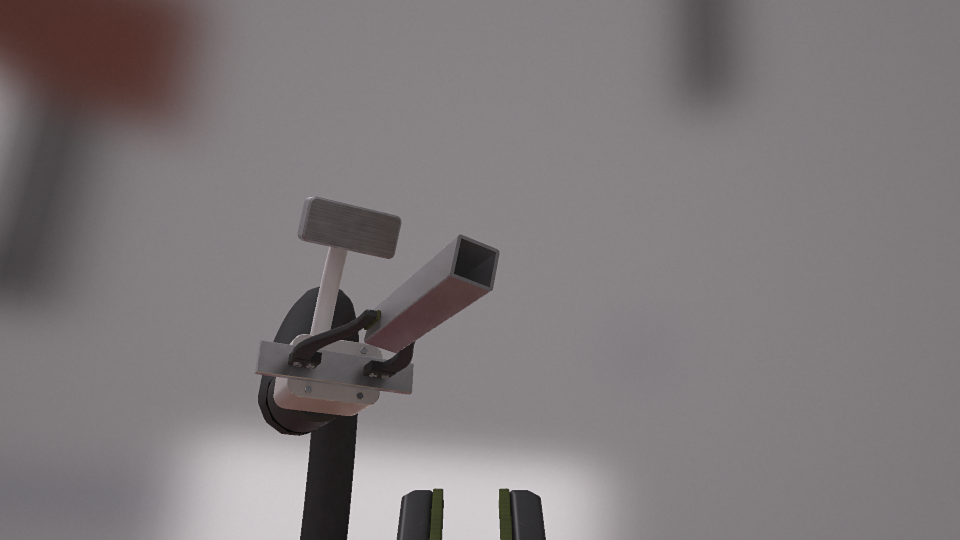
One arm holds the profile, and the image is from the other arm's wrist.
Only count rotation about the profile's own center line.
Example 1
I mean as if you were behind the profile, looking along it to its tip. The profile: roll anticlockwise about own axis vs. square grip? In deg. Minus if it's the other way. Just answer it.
9
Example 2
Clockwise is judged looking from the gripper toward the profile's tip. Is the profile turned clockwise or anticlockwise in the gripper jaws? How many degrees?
anticlockwise, 9°
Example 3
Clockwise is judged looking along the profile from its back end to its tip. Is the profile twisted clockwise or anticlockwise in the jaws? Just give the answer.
anticlockwise
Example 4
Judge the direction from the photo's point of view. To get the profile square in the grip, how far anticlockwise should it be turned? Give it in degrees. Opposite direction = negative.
9
